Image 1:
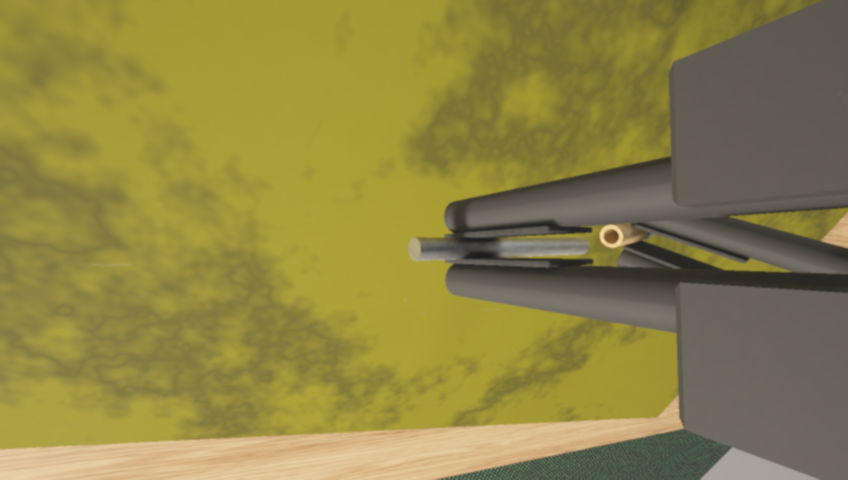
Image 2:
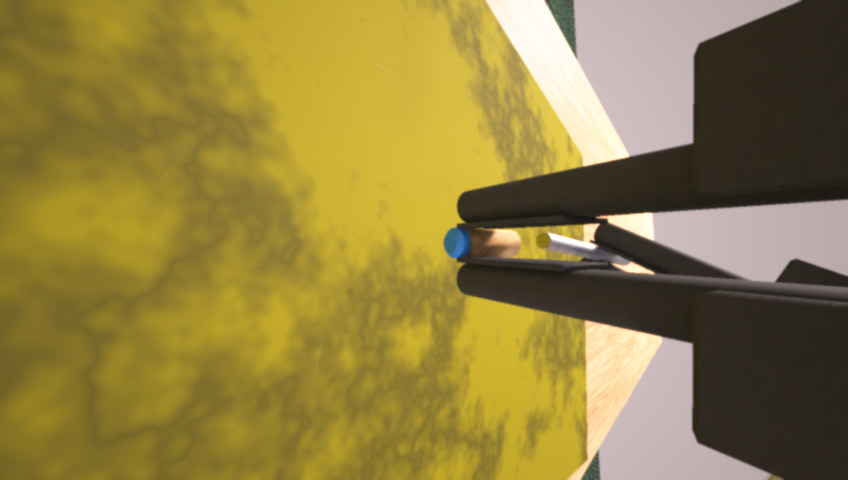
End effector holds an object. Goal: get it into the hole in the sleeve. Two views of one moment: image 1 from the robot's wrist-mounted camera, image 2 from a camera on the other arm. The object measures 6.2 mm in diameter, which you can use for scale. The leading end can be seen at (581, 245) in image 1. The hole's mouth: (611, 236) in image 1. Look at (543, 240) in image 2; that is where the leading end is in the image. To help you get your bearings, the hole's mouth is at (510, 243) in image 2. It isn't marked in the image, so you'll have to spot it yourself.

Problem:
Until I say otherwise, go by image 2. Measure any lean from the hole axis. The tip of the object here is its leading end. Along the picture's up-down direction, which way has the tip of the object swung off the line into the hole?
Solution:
Upward
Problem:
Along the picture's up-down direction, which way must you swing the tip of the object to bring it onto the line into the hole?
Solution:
Downward
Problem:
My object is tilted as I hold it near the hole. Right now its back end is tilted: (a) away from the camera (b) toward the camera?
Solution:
a
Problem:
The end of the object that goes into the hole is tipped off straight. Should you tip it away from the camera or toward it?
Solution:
away
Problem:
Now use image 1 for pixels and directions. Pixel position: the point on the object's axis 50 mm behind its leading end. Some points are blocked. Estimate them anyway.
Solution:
(480, 247)
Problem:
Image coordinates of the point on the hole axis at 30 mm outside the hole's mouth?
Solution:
(565, 246)
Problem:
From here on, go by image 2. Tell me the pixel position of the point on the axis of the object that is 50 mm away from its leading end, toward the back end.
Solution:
(603, 255)
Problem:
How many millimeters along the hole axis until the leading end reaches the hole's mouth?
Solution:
19.2 mm
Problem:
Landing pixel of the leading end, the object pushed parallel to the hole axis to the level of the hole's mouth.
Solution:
(509, 239)
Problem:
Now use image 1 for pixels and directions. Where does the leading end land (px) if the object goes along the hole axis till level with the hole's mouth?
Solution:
(609, 239)
